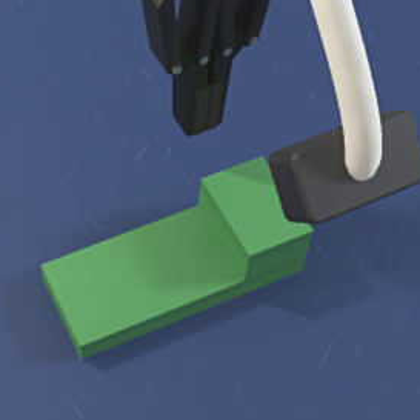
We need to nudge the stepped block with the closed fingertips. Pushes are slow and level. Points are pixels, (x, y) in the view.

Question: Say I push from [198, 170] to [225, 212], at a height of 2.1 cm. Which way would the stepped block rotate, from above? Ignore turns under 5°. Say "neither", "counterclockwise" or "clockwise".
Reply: clockwise
